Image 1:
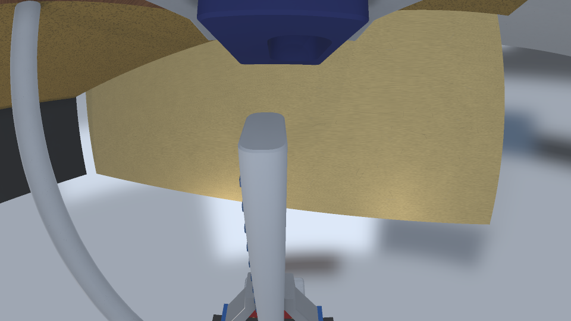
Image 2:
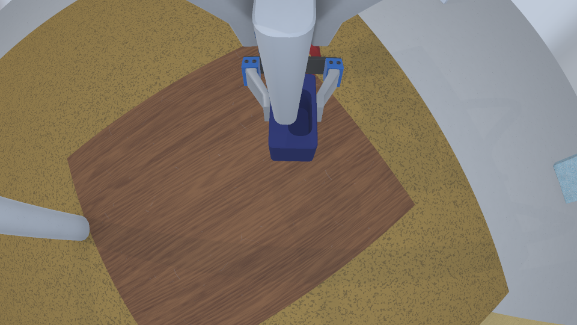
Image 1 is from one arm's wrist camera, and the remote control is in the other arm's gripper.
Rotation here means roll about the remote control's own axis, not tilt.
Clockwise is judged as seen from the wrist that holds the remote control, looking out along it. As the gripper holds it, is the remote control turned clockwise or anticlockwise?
clockwise
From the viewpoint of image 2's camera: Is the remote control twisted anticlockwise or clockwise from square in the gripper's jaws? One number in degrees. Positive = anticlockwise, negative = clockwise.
-2.2
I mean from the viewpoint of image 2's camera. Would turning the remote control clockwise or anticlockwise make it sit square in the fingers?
anticlockwise
